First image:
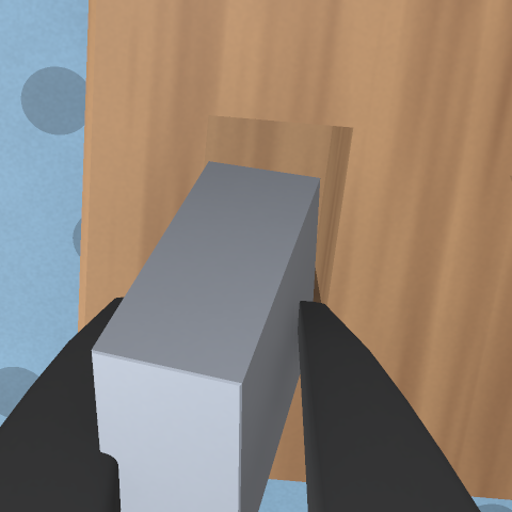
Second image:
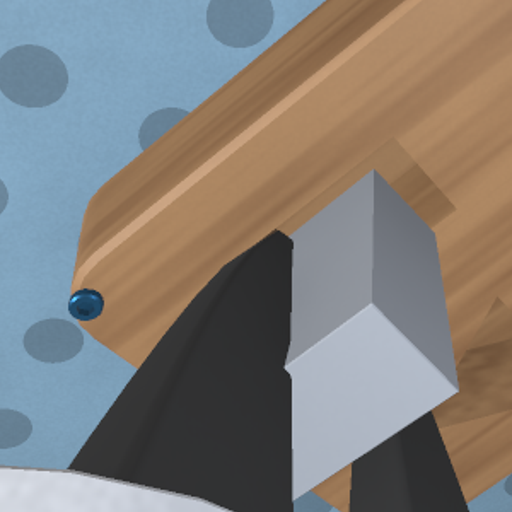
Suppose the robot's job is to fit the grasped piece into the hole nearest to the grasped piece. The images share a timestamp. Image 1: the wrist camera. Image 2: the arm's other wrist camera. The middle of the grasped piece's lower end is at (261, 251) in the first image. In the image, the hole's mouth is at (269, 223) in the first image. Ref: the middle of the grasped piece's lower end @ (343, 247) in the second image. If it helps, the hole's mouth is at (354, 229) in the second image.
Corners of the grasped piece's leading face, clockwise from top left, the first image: (209, 160), (320, 177), (311, 336), (210, 316)
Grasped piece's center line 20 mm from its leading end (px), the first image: (219, 348)
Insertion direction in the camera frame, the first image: [0.03, -0.34, 0.94]
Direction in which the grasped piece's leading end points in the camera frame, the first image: [0.30, -0.42, 0.85]
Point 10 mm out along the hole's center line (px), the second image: (368, 266)
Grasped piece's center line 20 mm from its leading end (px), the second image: (337, 318)
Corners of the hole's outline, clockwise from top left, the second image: (247, 250), (393, 136), (457, 209), (318, 313)
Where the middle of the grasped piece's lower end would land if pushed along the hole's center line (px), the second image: (339, 235)
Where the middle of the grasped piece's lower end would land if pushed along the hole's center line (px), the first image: (261, 239)
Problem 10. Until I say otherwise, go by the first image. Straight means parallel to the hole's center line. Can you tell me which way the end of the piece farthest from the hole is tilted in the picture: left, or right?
Left
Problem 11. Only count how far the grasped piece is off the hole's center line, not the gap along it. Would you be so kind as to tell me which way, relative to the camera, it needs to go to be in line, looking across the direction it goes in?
Toward the camera
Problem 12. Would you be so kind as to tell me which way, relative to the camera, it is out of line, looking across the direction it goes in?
Away from the camera
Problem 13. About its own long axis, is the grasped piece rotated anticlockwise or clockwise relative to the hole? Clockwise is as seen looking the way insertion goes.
Anticlockwise
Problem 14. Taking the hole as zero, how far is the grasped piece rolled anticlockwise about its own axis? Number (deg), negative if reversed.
4
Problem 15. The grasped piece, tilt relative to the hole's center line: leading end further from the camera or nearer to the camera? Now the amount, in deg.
Nearer, 5 degrees
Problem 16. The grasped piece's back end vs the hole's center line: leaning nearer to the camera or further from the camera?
Further
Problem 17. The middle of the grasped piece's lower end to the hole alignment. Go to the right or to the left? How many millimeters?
Right, 1.2 mm
